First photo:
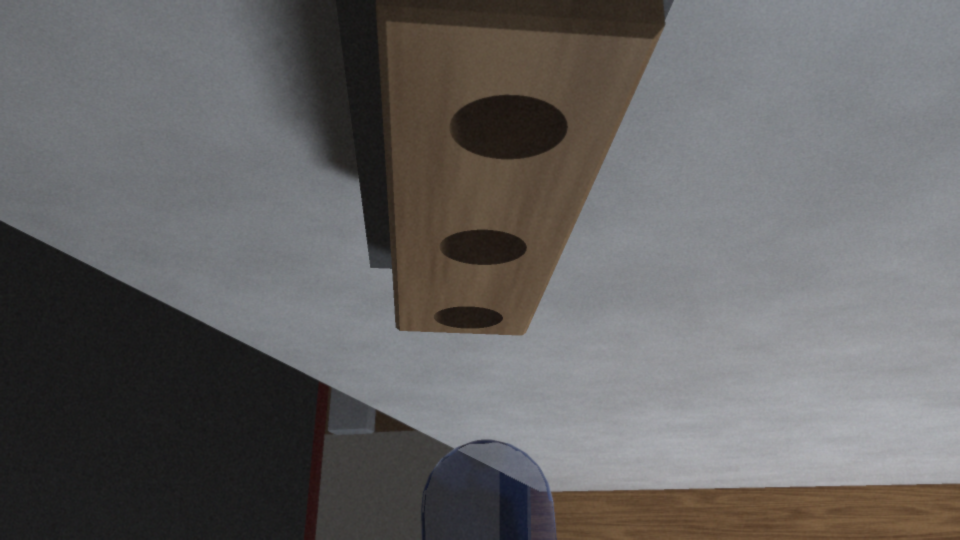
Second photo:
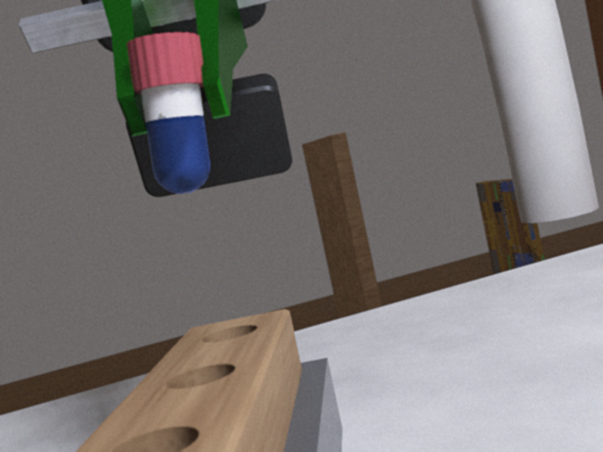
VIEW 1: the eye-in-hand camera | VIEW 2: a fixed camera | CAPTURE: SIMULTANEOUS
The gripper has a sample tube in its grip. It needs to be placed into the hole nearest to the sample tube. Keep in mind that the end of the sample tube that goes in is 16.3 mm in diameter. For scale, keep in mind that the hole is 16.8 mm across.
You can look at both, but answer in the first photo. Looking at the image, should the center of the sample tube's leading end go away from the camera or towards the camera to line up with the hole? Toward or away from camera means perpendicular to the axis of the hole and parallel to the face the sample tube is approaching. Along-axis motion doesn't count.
towards
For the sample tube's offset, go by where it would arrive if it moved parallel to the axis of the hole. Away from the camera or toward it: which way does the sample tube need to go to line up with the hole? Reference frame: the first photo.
toward
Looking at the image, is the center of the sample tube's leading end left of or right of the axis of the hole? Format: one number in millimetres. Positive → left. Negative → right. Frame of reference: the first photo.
3.1
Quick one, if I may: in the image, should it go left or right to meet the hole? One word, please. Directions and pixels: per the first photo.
right
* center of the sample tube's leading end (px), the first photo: (482, 441)
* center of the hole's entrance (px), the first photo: (508, 129)
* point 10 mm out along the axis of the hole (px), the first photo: (508, 191)
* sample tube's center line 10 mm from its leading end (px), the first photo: (488, 524)
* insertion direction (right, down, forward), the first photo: [0.01, -0.93, 0.38]
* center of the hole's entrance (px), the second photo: (229, 333)
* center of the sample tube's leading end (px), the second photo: (185, 193)
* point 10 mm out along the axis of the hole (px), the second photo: (222, 300)
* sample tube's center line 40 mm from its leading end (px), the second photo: (165, 53)
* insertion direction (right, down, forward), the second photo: [0.21, 0.98, 0.07]
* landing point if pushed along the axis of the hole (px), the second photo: (218, 339)
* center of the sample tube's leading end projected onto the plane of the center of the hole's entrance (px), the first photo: (486, 146)
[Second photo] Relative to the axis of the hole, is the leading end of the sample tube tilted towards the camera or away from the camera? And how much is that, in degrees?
away, 1°
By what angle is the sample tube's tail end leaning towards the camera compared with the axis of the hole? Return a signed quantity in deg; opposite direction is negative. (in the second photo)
1
